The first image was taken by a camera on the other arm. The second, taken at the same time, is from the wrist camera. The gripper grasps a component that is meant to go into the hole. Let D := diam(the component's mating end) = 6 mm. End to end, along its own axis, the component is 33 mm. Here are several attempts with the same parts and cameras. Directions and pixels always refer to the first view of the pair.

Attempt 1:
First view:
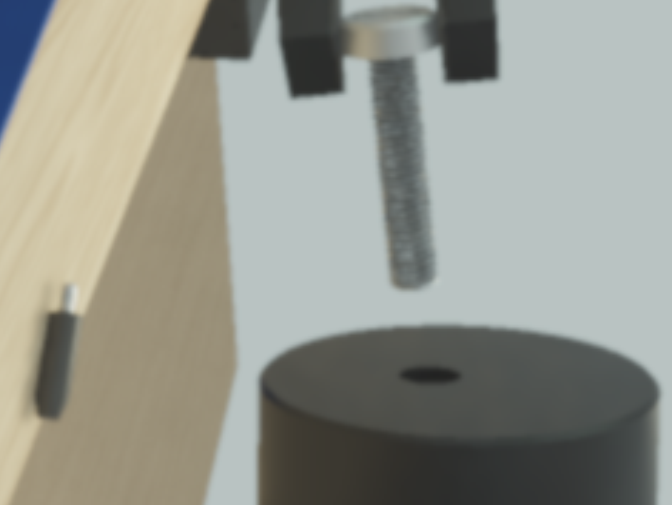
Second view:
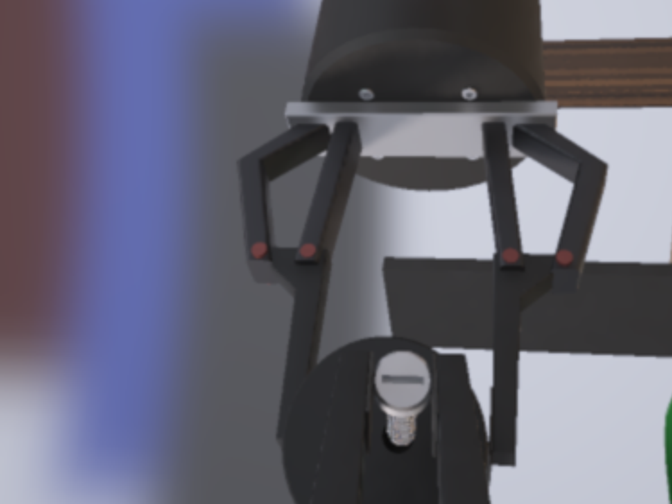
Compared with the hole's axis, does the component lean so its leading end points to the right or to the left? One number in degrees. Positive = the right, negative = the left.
6
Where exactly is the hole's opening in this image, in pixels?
(429, 375)
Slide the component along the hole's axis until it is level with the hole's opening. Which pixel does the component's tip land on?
(412, 374)
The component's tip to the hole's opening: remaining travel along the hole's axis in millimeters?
11.1 mm

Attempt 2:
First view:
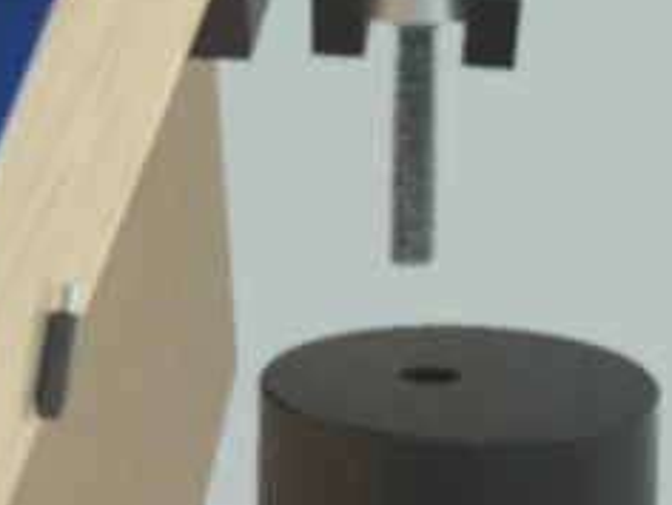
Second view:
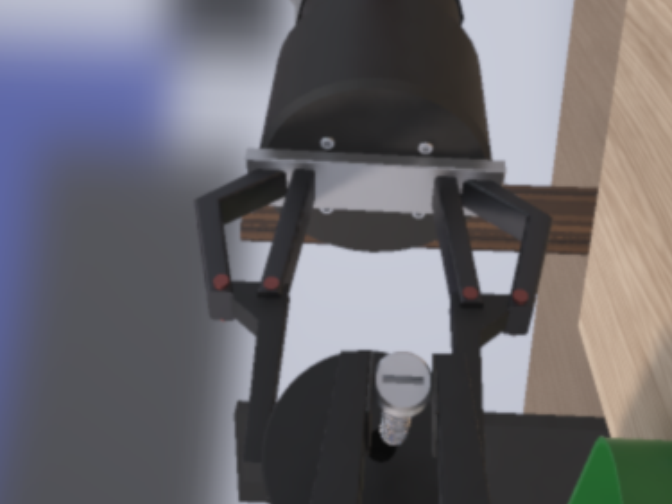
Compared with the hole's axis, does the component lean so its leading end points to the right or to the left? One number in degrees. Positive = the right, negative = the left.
0
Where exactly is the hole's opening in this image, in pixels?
(429, 375)
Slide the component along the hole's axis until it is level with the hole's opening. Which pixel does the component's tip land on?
(410, 373)
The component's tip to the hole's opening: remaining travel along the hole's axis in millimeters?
13.4 mm

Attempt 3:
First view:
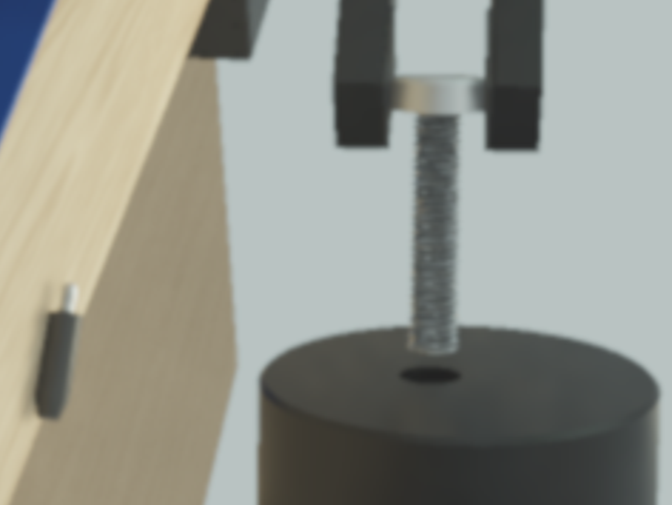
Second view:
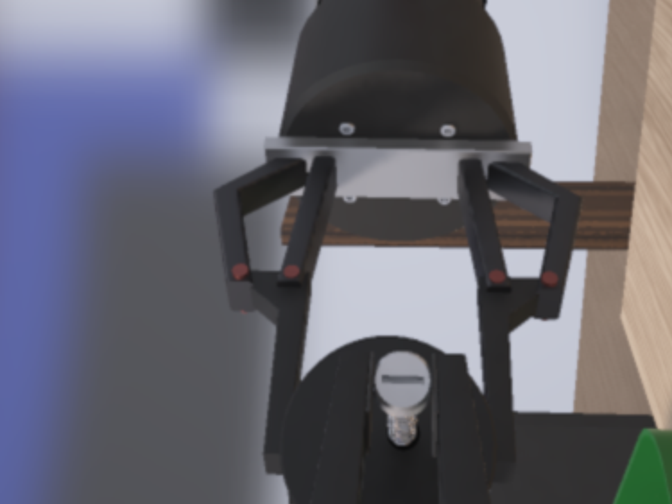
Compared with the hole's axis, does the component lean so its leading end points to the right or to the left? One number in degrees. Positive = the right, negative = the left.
0
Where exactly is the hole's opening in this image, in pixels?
(429, 375)
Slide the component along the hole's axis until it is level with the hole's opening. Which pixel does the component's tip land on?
(432, 373)
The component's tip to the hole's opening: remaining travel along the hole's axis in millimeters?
3.1 mm

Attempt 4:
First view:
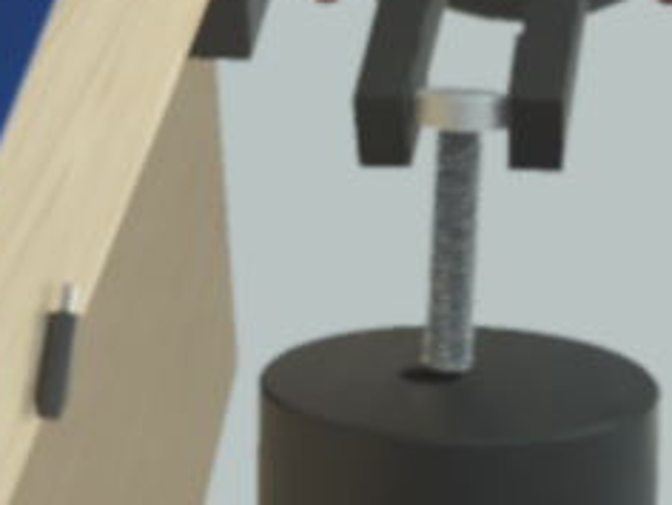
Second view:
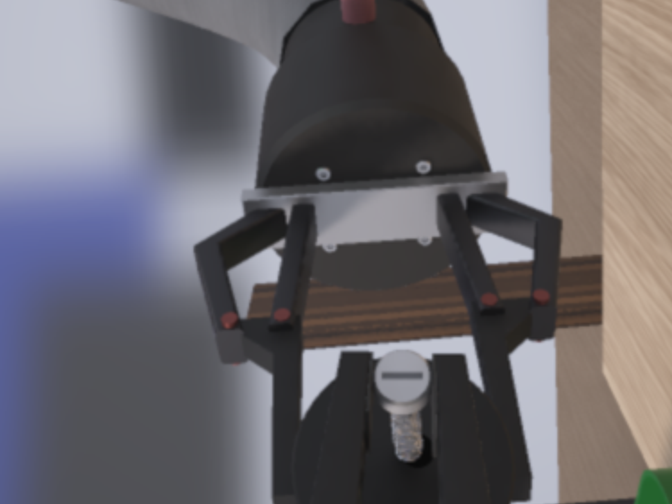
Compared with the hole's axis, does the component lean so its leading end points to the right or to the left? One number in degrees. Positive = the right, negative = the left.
-2
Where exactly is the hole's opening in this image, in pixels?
(429, 375)
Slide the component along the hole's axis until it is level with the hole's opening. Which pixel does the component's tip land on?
(446, 375)
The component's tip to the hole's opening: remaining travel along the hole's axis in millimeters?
1.5 mm

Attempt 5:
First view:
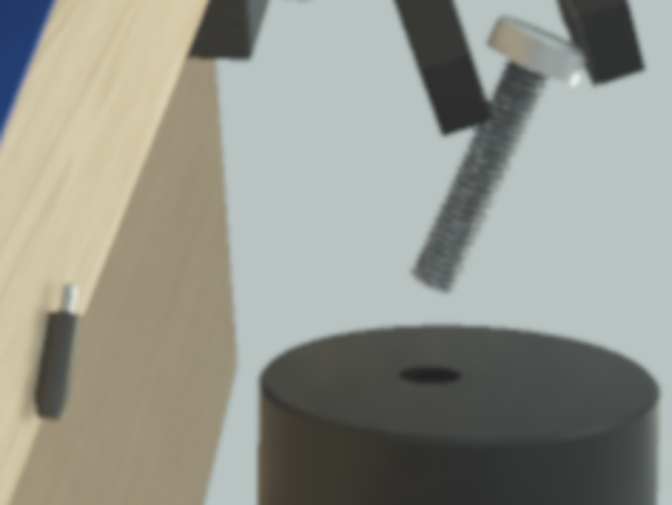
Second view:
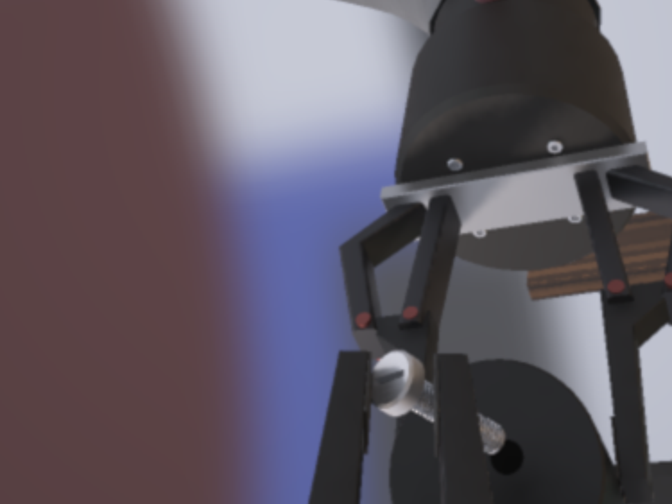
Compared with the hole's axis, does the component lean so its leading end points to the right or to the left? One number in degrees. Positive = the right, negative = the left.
-23
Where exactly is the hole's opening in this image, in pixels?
(429, 375)
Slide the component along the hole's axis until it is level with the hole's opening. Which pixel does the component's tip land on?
(429, 375)
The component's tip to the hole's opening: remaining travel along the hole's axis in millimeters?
11.2 mm
